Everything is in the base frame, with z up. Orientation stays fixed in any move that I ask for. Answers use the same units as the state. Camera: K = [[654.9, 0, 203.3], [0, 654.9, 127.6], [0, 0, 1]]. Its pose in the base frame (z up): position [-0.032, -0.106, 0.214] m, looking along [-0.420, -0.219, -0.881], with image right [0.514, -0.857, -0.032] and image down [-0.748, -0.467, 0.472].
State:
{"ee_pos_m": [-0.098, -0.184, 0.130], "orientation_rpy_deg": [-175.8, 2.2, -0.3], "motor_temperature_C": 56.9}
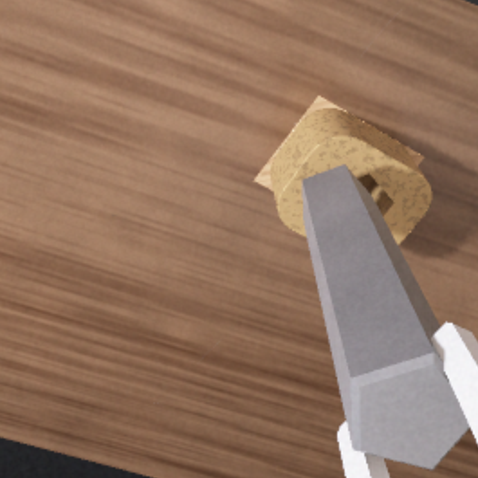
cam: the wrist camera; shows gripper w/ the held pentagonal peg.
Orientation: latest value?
[-175.8, 2.2, -0.3]
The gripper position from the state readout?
[-0.098, -0.184, 0.130]
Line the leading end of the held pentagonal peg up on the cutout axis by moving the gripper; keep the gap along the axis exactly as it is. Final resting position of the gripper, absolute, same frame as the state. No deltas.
[-0.101, -0.200, 0.130]
